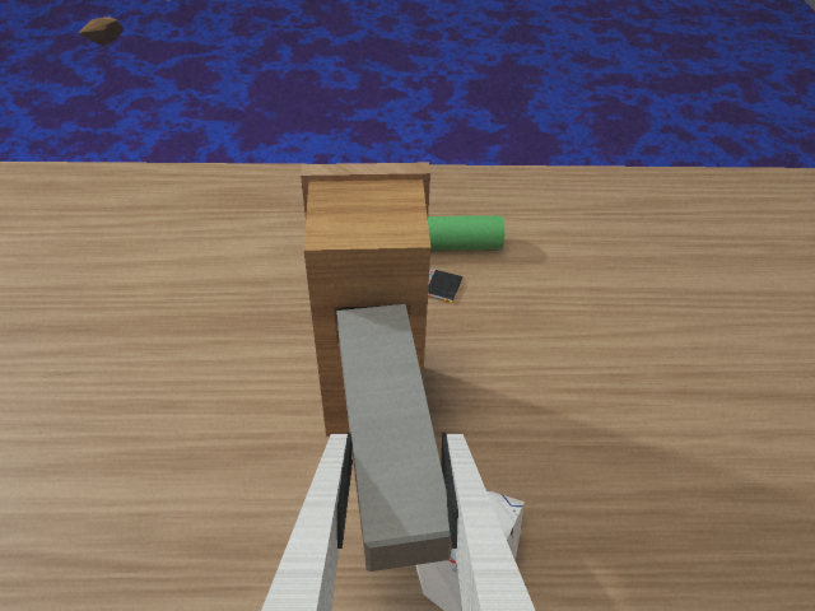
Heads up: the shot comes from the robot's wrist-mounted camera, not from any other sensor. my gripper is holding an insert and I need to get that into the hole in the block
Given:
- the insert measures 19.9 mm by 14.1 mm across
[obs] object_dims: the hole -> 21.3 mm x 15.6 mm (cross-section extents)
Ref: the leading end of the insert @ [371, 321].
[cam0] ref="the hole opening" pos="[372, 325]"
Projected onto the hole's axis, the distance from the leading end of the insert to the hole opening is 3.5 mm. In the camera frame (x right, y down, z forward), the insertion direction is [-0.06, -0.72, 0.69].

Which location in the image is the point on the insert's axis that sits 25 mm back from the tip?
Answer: [382, 388]
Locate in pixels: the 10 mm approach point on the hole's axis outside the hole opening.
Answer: [373, 350]
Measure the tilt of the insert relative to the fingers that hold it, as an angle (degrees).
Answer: 31
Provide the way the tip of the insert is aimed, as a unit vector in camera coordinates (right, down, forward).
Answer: [-0.16, -0.71, 0.69]
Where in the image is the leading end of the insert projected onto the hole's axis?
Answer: [373, 334]
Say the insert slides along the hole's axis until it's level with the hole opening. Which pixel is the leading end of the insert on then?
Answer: [371, 313]
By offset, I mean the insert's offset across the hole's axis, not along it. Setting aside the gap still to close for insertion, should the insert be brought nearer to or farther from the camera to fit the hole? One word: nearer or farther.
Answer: farther
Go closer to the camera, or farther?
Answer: Farther.
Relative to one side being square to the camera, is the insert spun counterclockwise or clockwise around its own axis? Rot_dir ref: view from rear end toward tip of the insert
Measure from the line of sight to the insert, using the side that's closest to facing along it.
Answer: Clockwise
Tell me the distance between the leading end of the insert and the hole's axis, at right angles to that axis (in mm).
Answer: 6
